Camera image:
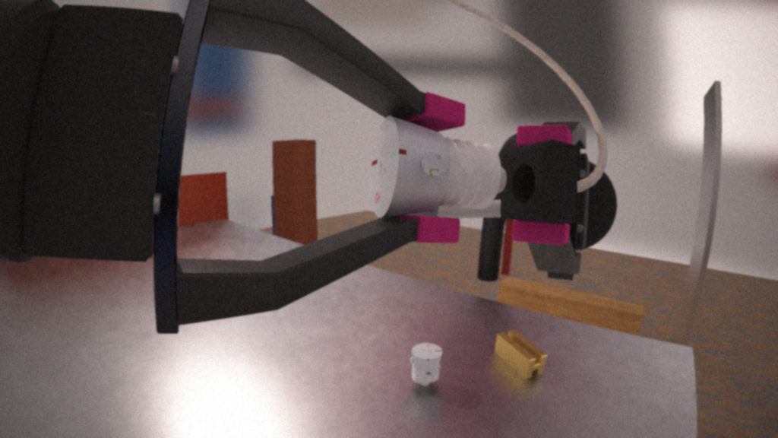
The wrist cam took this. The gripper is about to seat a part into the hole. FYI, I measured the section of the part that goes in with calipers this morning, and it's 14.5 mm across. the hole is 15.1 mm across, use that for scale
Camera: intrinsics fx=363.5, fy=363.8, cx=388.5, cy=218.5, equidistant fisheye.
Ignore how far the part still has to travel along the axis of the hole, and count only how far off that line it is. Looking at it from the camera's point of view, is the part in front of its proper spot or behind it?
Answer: behind
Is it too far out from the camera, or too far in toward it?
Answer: Too far out from the camera, 7.2 mm.
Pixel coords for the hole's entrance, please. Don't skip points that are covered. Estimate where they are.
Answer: (523, 183)
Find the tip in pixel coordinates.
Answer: (499, 179)
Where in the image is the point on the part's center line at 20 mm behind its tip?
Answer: (454, 174)
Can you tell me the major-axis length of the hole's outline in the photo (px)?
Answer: 39 px
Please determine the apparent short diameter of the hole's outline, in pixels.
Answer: 23 px
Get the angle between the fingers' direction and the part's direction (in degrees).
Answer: 16.2 deg
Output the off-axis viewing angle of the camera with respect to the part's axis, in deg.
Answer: 56.9 deg
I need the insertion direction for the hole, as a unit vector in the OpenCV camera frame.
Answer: [0.96, 0.06, 0.28]
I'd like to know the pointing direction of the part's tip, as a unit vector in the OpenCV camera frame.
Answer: [0.96, 0.06, 0.28]
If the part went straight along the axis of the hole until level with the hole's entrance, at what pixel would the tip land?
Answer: (512, 181)
